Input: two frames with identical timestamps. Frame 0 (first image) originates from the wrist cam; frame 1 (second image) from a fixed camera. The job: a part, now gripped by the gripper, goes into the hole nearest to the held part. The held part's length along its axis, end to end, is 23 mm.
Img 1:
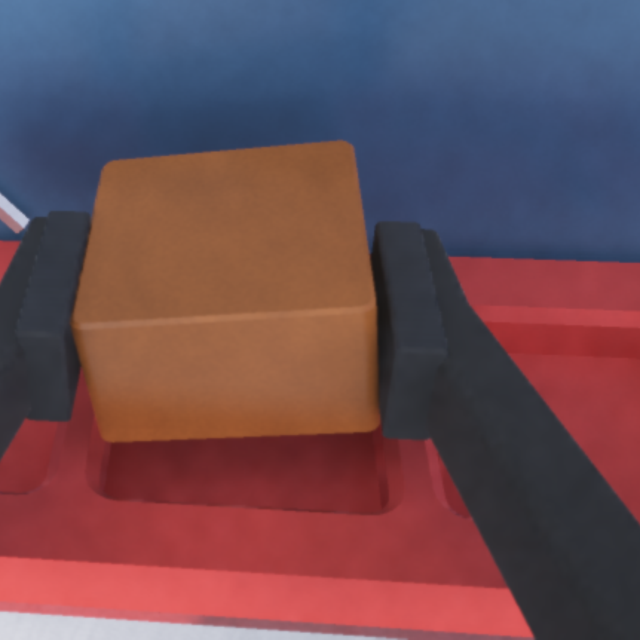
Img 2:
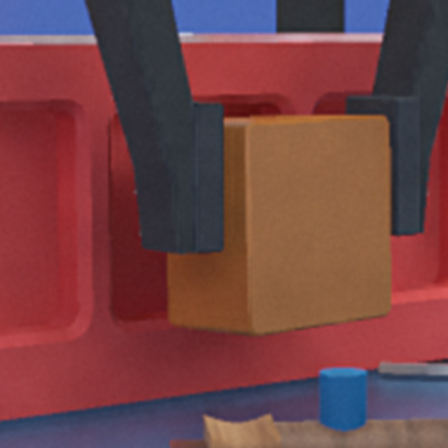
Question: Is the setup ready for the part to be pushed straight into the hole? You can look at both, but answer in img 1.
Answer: Not yet. Swing the part's tail end 8 degrees right, pivoting on its leading end. Move the part 1 mm right. Then push it straight in.
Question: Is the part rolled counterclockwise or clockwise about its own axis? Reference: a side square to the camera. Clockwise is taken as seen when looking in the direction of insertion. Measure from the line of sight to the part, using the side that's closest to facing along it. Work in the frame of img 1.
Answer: Clockwise
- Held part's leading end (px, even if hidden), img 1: (238,341)
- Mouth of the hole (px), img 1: (243,389)
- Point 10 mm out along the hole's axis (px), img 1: (246,343)
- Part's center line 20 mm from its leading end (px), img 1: (224,240)
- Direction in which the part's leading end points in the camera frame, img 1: [0.16, 0.80, 0.58]
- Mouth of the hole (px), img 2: (206,210)
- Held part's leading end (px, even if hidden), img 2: (238,217)
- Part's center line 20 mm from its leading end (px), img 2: (312,222)
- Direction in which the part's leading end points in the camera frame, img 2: [-0.70, -0.04, 0.71]
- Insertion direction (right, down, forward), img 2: [-0.60, -0.07, 0.79]
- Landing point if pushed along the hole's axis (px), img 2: (210,214)
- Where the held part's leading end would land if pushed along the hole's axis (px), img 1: (237,385)
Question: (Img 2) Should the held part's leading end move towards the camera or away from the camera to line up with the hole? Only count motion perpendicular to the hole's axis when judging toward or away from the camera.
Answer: Towards
